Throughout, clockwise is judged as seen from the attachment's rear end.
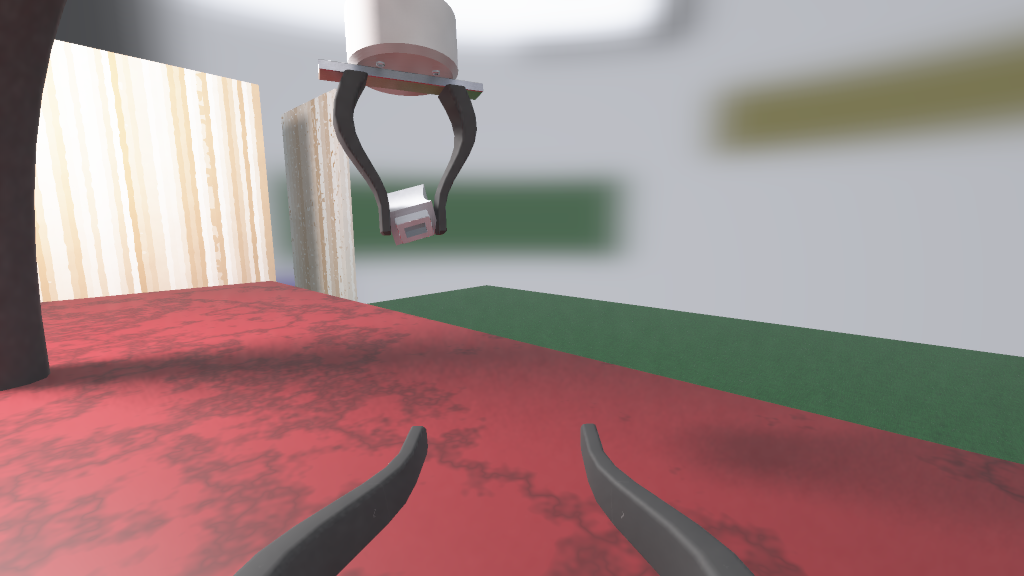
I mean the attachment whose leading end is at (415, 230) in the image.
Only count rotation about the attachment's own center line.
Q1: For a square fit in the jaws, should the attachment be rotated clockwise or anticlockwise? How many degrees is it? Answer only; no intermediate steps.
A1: 19° anticlockwise

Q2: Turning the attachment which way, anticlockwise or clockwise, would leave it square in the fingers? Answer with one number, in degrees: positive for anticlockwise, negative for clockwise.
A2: 19
